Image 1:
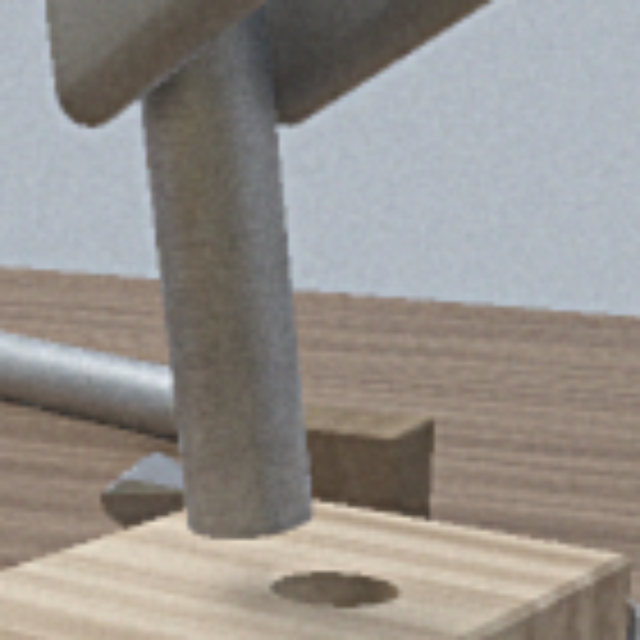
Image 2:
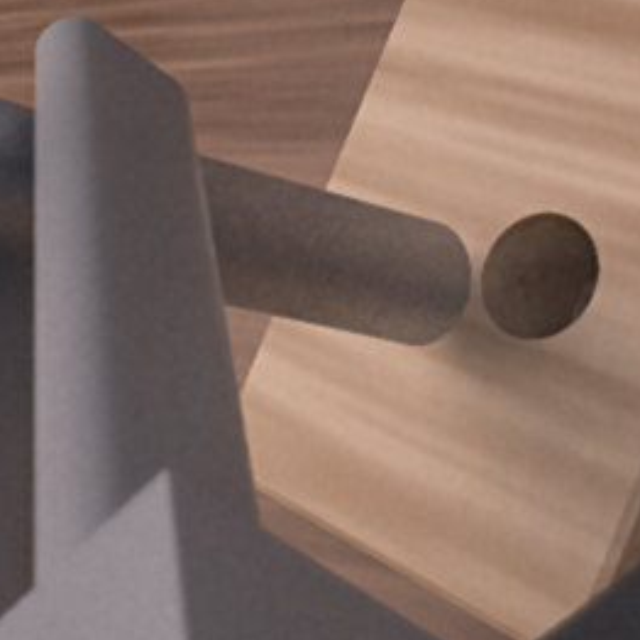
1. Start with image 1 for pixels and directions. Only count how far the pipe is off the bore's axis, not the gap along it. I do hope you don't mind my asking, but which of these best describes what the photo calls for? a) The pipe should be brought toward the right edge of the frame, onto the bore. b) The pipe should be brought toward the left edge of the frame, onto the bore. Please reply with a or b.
a

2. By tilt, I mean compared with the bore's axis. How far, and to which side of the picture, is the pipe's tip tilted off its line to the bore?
7° to the right

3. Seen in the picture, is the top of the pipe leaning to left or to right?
left

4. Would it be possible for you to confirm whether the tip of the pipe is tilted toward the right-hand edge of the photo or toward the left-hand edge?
It is tilted toward the right-hand edge.

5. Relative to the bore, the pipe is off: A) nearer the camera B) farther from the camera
A

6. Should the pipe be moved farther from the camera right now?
Yes

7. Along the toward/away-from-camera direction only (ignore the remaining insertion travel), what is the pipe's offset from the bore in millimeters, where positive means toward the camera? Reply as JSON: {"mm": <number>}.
{"mm": 1.2}

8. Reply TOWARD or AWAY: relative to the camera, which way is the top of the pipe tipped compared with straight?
TOWARD
